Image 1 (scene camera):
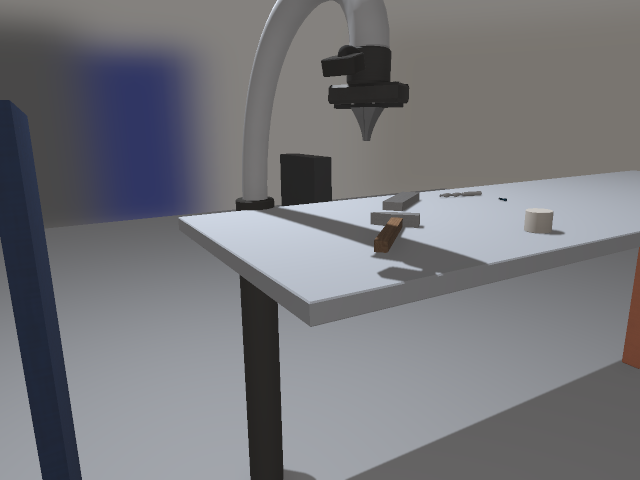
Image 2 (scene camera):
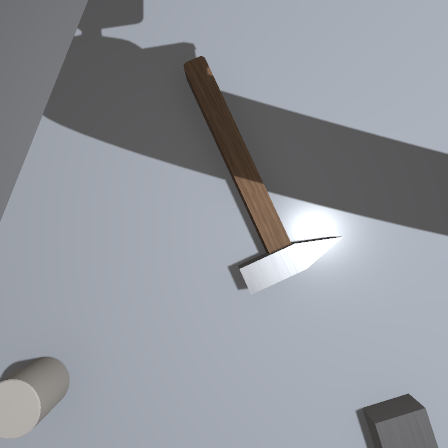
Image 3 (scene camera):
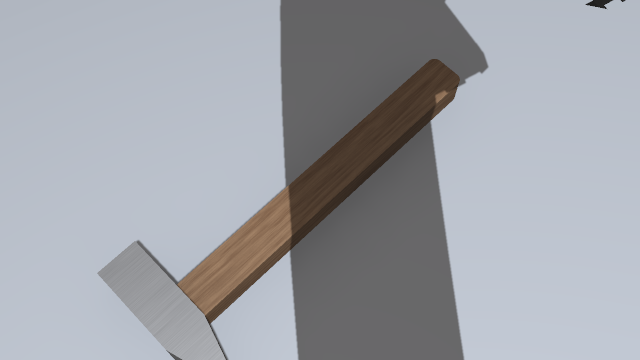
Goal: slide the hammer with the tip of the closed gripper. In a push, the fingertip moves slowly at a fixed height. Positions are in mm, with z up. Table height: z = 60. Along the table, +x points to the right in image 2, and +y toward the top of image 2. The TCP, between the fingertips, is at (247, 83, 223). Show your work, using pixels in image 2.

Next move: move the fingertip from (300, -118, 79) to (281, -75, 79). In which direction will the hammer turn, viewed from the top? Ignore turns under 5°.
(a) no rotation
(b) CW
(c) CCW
Center of mass: (275, 249)
Path: (305, 311) to (282, 260)
Looking along the push, its line passes 1 mm left of the center of mass.
That leaves almost no lever to turn it.
Answer: a
